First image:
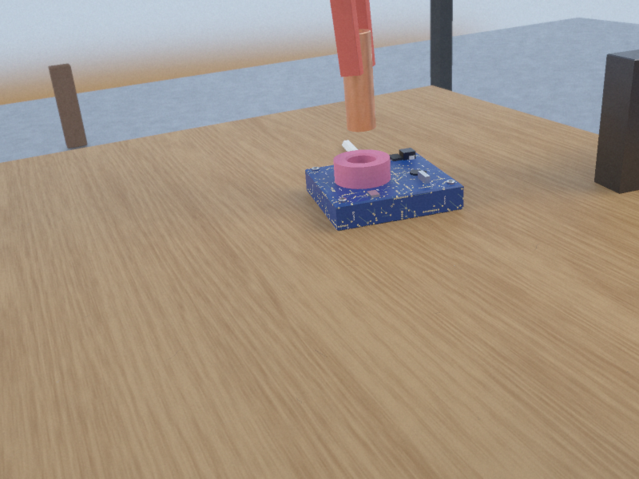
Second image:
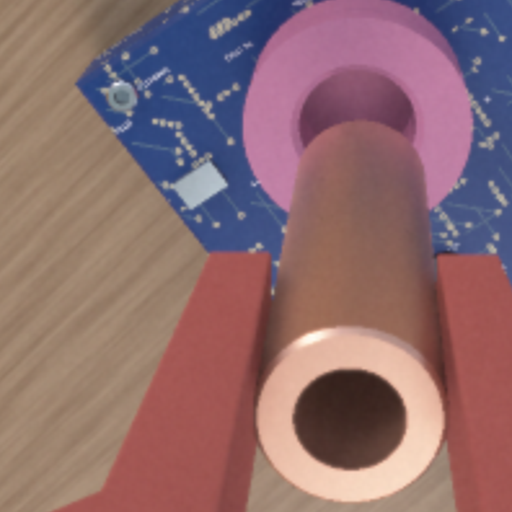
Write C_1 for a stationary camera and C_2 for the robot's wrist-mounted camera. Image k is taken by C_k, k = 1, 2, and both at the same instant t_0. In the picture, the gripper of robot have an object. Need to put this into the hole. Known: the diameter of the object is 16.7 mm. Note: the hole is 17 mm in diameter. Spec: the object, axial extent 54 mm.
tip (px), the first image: (361, 127)
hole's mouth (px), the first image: (361, 158)
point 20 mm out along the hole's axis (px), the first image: (359, 124)
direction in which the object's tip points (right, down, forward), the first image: [0.09, 0.90, 0.42]
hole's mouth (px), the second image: (357, 128)
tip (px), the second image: (360, 182)
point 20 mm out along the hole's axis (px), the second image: (357, 182)
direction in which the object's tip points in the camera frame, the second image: [0.01, -0.23, 0.97]
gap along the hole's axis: 18.2 mm
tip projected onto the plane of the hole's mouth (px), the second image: (360, 133)
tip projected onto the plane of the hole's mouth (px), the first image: (362, 157)

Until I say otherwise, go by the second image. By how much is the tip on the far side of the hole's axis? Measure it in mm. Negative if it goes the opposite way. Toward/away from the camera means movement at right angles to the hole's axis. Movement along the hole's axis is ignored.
0.7

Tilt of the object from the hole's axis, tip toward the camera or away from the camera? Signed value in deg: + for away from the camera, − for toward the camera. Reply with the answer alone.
1

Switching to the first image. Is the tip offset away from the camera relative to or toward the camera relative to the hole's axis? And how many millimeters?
0.2 mm away
